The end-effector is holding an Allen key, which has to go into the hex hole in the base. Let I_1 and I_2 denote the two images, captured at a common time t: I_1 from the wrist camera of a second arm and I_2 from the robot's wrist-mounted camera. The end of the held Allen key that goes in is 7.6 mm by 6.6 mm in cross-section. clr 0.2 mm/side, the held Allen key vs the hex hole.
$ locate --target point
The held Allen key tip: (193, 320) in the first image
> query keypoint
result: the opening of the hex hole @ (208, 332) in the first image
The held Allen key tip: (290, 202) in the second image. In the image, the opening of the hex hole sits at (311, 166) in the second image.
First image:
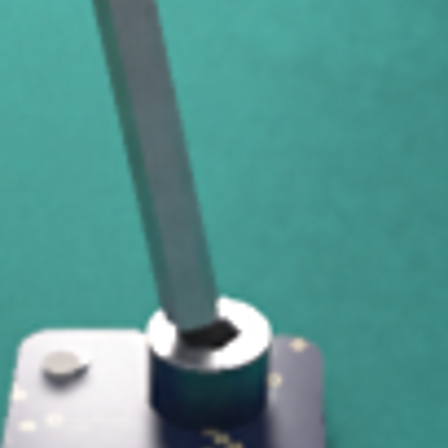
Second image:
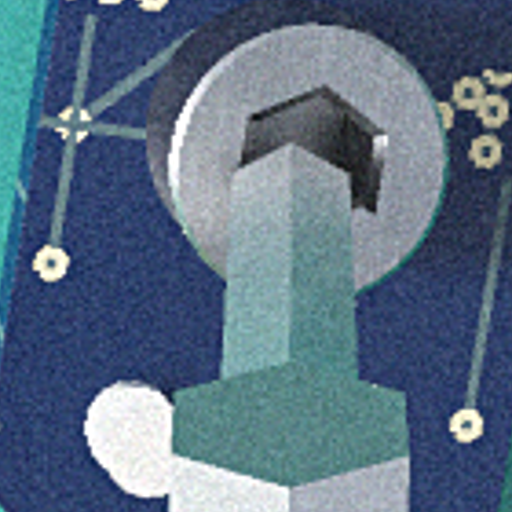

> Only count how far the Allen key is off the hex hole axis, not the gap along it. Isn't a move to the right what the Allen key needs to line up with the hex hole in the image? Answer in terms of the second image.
Yes

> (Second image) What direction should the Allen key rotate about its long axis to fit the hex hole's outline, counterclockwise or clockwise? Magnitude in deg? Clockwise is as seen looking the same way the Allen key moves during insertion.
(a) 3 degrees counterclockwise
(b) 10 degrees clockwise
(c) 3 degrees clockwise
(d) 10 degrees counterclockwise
b

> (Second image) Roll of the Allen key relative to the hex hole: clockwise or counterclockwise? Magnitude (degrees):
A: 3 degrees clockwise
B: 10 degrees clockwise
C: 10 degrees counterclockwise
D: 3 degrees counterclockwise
C

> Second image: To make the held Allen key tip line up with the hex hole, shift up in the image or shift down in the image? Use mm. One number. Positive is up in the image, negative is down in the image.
2

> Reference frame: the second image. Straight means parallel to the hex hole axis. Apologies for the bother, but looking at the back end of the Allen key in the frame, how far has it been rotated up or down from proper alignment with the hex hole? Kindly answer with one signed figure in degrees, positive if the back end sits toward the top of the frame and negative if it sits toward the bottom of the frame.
-10°

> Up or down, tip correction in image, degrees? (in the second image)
Down 10°

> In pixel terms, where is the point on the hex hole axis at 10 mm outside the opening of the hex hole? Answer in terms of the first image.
(209, 266)

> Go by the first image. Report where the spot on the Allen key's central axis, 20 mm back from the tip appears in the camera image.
(162, 179)

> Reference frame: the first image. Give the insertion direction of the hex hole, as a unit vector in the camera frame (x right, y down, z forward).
[-0.03, 0.85, 0.53]

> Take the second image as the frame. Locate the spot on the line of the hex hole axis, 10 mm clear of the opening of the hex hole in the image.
(347, 205)

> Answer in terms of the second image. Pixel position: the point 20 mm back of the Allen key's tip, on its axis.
(289, 361)

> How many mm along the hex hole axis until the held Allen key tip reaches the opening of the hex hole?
1 mm

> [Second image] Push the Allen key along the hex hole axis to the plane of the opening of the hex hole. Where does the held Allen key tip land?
(287, 198)

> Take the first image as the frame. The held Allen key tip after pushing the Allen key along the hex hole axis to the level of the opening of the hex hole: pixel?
(193, 327)

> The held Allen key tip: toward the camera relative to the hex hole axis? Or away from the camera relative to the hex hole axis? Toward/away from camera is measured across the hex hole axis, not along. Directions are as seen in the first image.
away
